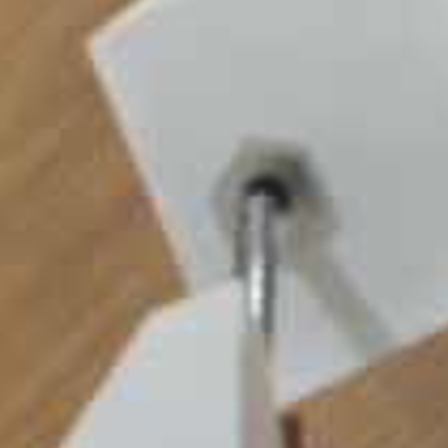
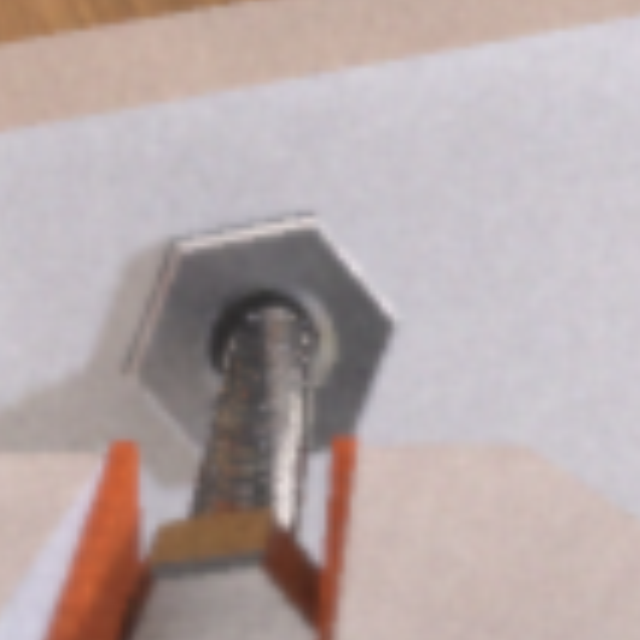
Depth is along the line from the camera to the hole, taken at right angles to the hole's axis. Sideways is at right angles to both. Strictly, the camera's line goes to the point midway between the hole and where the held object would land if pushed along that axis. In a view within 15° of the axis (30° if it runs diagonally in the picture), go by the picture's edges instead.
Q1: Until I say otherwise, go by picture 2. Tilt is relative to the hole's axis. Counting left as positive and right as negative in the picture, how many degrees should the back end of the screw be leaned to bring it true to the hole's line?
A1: -14°

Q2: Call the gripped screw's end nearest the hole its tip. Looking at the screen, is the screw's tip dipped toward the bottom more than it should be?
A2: No

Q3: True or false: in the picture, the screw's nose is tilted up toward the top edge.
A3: True
